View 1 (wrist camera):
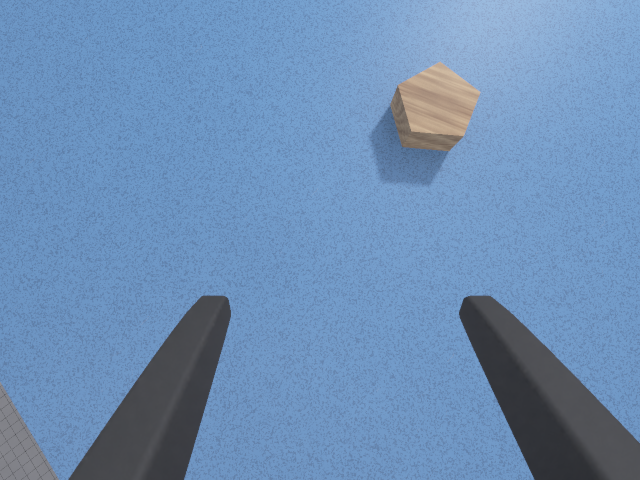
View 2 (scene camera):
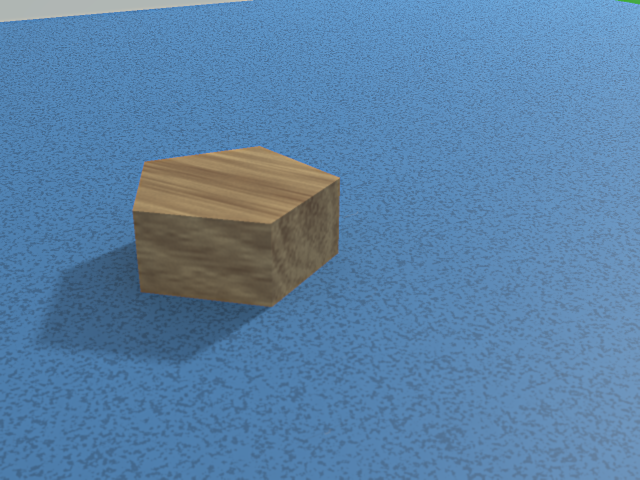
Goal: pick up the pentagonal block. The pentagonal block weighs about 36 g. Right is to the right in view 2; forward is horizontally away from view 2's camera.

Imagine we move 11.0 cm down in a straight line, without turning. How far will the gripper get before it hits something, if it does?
All the way
